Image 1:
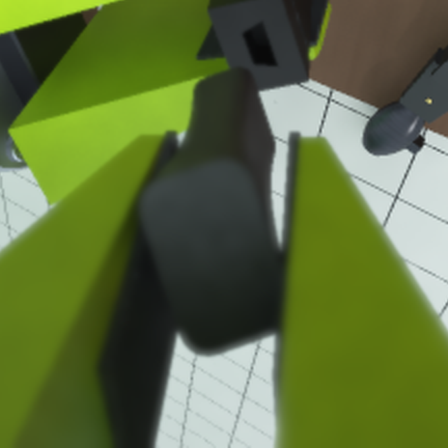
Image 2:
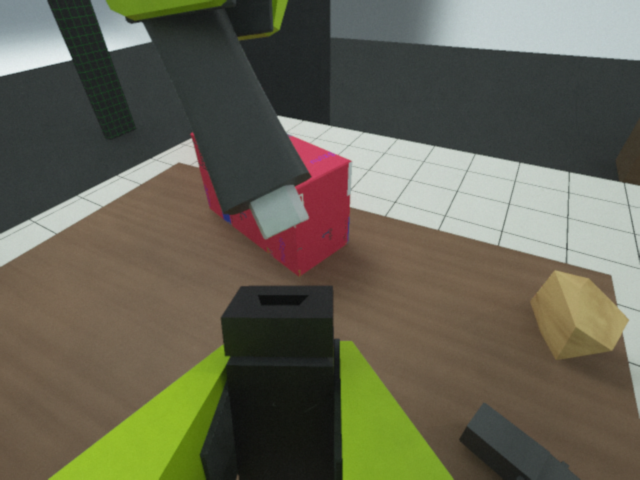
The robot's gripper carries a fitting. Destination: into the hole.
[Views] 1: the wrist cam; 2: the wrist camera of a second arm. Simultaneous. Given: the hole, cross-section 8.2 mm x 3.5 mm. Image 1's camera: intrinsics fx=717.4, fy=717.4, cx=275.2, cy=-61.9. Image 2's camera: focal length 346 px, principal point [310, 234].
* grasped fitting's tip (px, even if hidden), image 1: [235, 110]
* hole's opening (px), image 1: [259, 46]
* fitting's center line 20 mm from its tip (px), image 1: [230, 152]
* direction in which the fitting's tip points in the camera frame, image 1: [-0.03, 0.02, 1.00]
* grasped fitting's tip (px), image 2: [285, 229]
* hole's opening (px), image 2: [281, 300]
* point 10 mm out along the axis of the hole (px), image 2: [277, 236]
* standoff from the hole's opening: 12 mm
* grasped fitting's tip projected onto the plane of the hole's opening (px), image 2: [289, 308]
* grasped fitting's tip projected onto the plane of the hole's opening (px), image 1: [244, 58]
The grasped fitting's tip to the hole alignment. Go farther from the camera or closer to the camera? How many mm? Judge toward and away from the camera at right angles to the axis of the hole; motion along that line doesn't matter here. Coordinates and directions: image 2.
3 mm farther
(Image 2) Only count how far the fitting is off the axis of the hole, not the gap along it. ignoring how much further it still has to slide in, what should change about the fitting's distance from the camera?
make it farther
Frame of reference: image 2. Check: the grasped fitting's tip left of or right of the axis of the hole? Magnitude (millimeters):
1 mm right
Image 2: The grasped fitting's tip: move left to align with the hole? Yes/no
yes
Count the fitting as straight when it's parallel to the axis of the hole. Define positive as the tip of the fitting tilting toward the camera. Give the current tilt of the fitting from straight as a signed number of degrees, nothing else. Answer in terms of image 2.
17
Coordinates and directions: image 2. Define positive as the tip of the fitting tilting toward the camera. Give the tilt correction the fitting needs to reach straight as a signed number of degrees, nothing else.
-17
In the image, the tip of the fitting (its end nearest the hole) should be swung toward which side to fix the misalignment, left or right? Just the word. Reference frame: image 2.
left
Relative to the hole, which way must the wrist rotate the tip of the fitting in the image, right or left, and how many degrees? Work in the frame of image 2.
Left, 22 degrees
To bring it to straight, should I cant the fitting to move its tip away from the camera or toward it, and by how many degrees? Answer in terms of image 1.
Tip toward the camera, 27°
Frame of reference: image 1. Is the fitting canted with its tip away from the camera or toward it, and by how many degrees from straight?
Tip away from the camera, 27°
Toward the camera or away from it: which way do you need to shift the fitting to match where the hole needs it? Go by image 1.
Toward
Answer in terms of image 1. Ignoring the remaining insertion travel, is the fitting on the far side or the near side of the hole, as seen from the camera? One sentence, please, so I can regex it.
It is on the far side.
